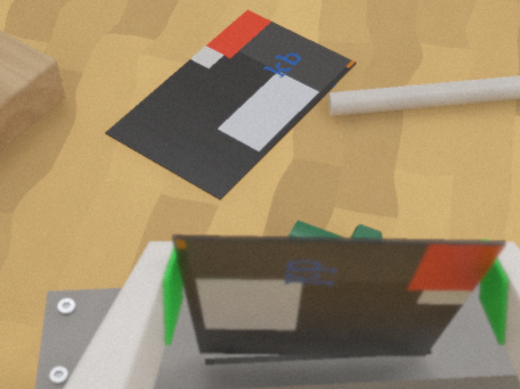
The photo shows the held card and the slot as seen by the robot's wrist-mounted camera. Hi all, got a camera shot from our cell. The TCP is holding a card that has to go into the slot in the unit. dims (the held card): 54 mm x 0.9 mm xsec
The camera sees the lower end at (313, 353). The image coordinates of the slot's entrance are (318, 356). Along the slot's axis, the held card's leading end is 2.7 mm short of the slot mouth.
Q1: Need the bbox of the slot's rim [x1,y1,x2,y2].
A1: [207, 347, 429, 365]

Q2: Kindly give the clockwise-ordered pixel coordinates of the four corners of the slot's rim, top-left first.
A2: (207, 358), (428, 347), (429, 354), (207, 365)

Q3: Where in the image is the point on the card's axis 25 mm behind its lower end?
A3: (319, 328)

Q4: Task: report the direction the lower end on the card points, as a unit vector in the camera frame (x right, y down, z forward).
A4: [-0.05, 0.37, 0.93]

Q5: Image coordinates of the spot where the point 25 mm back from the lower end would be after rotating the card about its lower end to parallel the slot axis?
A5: (314, 294)

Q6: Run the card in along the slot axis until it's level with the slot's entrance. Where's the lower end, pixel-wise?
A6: (313, 359)

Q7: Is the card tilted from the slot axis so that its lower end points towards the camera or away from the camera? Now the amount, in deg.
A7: 18 degrees away

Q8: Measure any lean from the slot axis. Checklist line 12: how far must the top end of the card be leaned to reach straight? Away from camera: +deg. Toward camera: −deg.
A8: 18°

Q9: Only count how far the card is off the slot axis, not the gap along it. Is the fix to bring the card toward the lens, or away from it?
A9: Away from the lens, 0.9 mm.

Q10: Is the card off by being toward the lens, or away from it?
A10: Toward the lens, 0.9 mm.

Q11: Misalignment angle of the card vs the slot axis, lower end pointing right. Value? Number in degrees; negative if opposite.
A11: -3

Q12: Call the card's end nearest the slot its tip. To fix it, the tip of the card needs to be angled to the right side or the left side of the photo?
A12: It needs to be angled to the right side.

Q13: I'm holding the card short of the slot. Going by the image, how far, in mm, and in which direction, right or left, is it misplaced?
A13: 1.4 mm, left

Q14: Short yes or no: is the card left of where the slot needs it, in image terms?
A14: Yes

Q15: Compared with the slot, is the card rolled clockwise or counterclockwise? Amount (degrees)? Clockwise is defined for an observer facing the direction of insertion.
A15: 3 degrees clockwise

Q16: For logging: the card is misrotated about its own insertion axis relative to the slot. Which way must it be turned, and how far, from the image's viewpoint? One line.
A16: counterclockwise 3 degrees
